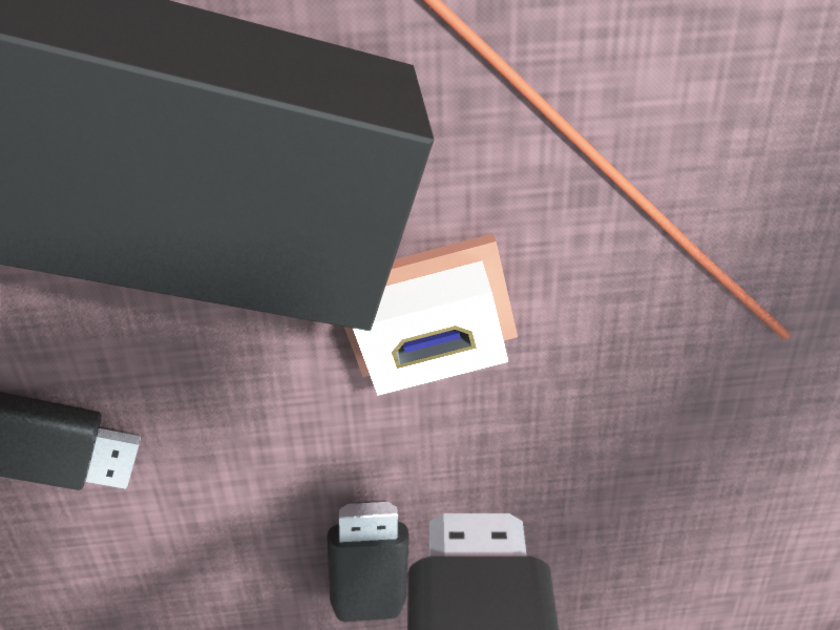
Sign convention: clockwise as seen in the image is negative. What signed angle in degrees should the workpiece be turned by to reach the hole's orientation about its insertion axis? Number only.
13.7
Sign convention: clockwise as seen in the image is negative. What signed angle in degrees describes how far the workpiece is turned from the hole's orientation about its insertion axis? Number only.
-13.7
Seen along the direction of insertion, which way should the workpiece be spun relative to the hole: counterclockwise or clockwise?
It should be spun counterclockwise.
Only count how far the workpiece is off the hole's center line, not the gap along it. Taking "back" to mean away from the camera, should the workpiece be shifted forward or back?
back
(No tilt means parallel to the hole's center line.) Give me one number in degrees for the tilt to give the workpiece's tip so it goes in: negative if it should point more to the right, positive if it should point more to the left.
+6.2°
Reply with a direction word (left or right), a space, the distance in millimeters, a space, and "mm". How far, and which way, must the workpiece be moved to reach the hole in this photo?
left 1.5 mm
